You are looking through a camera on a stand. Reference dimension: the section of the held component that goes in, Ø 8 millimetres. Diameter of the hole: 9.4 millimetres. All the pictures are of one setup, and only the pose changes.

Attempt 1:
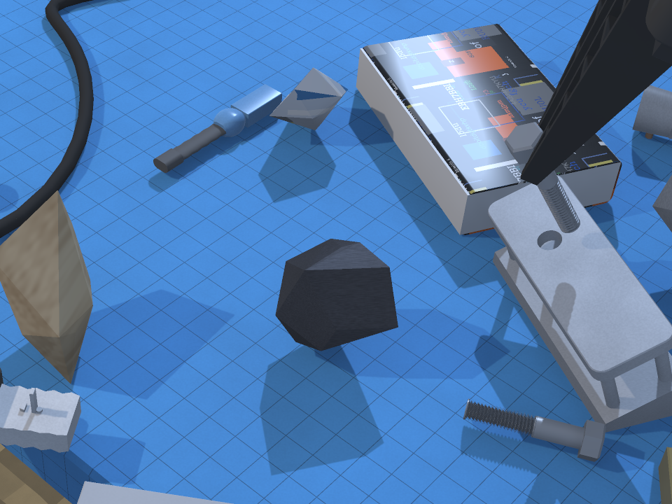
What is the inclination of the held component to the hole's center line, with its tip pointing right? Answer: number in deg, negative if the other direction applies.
10
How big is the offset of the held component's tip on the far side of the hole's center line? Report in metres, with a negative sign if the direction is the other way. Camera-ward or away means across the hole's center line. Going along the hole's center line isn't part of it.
-0.0037
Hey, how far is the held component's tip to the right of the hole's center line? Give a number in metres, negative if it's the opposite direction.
0.0086
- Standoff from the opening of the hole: 0.0099 m

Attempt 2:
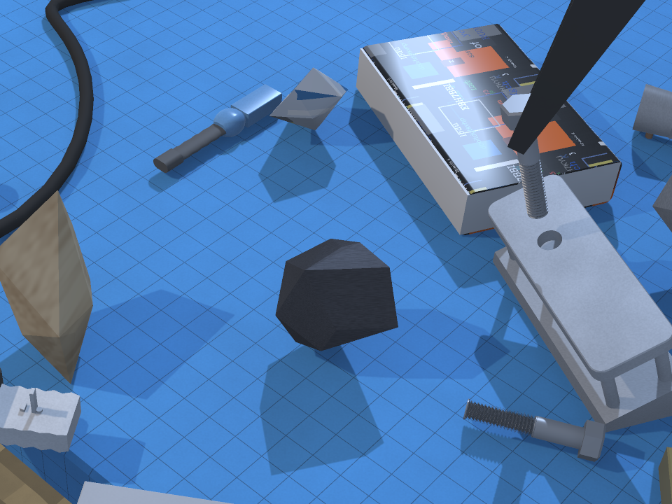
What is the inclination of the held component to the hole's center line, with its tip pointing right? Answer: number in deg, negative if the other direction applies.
-4
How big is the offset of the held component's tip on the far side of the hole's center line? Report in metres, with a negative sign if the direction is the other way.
0.0039
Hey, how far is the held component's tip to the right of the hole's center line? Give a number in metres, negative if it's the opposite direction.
-0.0016
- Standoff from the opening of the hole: 0.0124 m

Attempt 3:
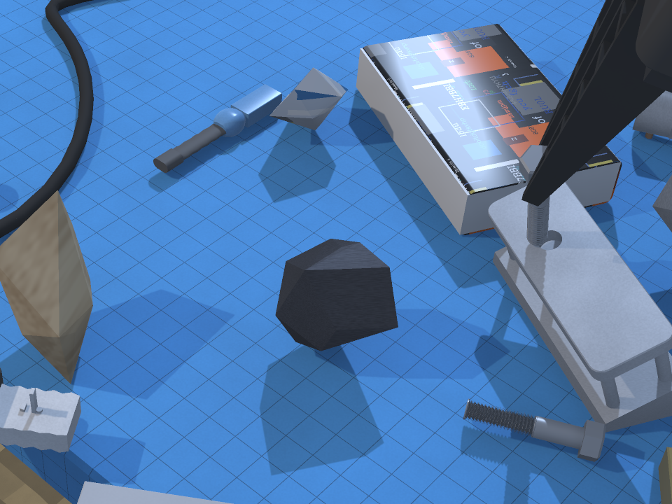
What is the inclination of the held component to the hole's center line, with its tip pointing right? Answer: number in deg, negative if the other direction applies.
-10
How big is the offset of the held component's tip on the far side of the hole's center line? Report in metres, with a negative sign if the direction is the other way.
0.0018
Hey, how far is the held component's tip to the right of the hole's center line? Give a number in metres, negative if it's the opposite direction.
-0.0042
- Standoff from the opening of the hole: 0.0012 m

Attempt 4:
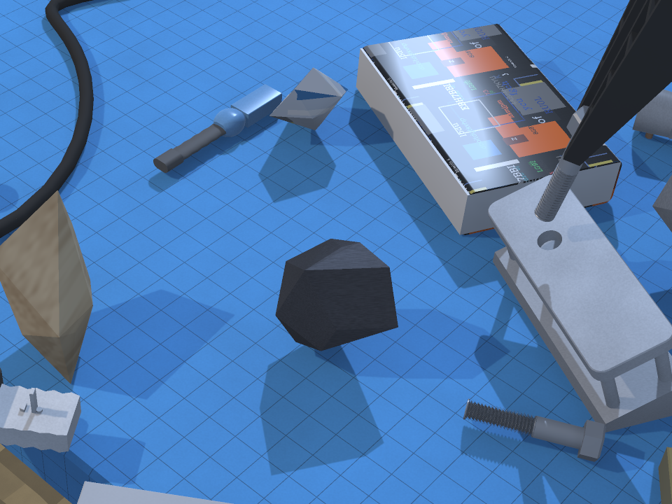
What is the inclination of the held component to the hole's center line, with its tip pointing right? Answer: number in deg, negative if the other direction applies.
-30
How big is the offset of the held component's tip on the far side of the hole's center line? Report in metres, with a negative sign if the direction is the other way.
0.0022
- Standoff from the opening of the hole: 0.0125 m

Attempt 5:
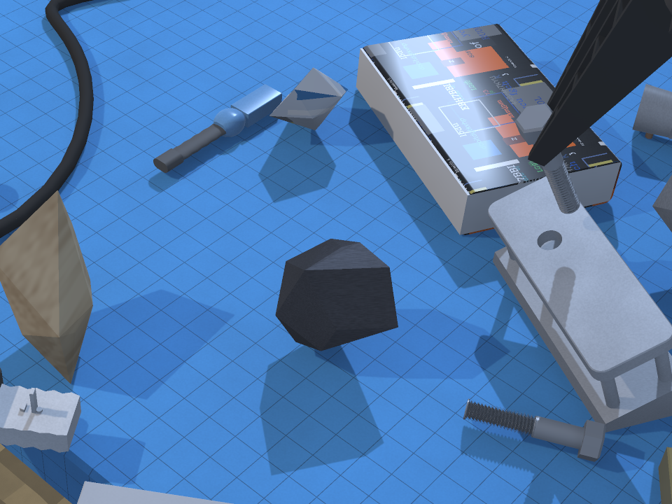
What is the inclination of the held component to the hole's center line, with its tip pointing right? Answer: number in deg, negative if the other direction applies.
5
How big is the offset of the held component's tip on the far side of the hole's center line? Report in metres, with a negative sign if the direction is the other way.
0.0049
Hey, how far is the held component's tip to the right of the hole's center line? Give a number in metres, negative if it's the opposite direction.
0.0102
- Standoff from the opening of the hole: 0.0105 m

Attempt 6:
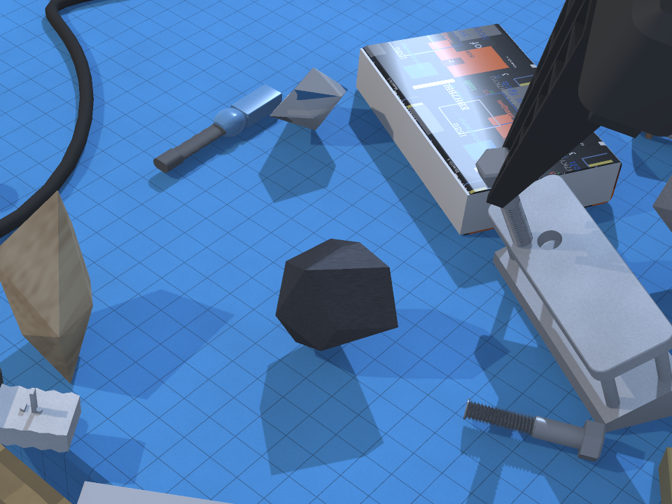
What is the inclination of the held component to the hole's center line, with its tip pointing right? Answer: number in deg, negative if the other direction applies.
2
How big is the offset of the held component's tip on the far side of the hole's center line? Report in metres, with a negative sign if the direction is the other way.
0.0033
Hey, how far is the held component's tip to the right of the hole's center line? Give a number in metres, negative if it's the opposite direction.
-0.0095
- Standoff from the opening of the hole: 0.0009 m

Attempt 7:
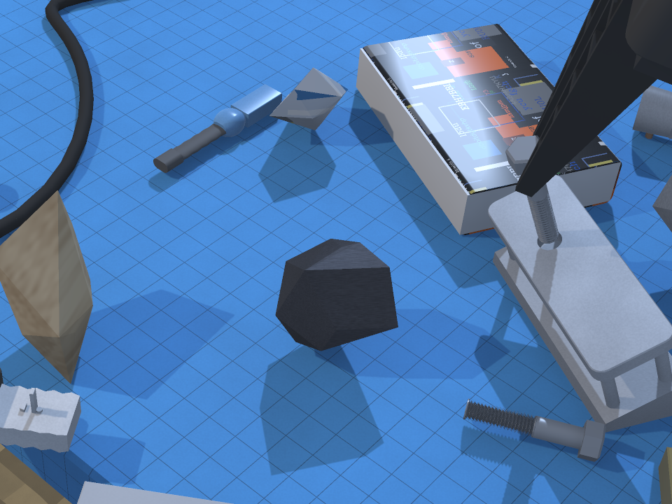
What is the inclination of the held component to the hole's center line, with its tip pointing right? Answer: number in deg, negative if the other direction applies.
0
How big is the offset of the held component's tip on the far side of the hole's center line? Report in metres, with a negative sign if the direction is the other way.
0.0000
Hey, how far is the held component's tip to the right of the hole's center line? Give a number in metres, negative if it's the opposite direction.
0.0000
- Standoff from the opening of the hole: 0.0025 m

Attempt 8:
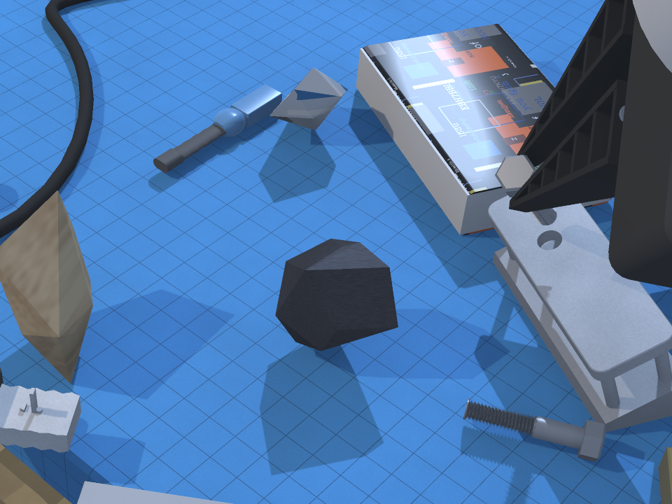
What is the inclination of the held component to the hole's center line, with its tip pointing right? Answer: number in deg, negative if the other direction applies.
8
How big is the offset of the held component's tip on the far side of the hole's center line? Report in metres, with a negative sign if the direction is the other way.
0.0028
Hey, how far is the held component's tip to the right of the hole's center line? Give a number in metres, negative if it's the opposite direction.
0.0012
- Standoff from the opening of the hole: 0.0107 m
